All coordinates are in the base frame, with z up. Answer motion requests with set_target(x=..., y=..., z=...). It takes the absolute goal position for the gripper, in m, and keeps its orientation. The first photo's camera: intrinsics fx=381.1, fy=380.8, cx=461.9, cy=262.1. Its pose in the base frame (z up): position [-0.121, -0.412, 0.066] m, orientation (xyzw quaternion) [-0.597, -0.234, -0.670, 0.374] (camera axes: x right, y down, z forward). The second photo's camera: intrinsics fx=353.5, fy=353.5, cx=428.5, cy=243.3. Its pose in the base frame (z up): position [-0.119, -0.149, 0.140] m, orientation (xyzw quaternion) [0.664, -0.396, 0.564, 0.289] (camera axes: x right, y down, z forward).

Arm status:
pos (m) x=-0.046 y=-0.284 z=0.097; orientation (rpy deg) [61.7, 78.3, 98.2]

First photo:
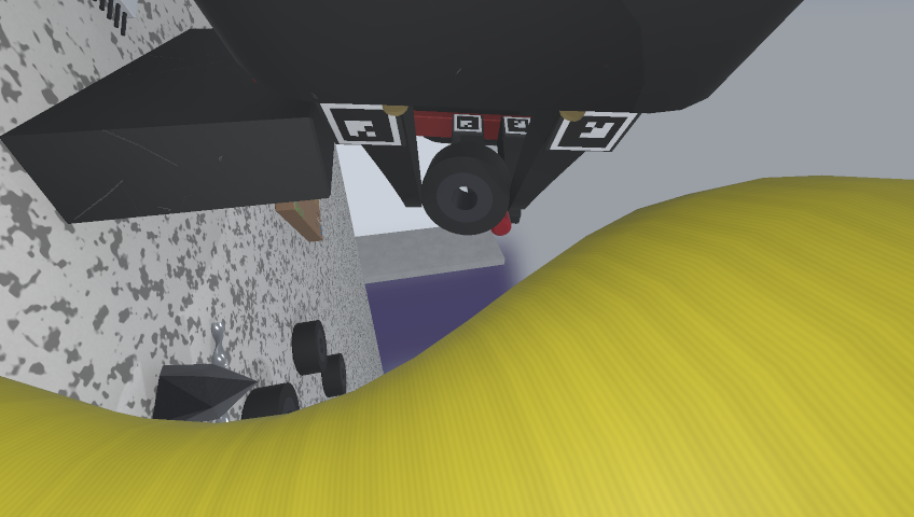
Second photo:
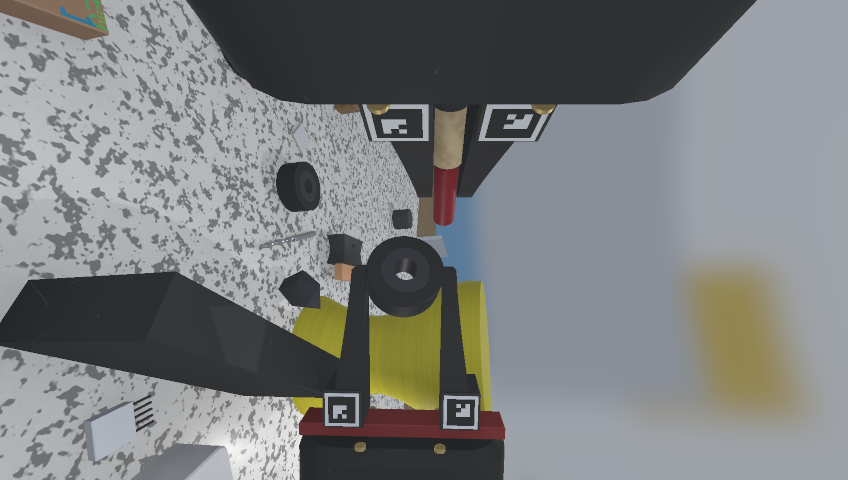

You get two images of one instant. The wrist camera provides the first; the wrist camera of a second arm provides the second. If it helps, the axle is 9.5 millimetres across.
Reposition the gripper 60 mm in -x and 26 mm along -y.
set_target(x=-0.106, y=-0.310, z=0.097)

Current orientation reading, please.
[61.7, 78.3, 98.2]

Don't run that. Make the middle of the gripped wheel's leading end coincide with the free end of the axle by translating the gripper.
set_target(x=-0.021, y=-0.285, z=0.112)
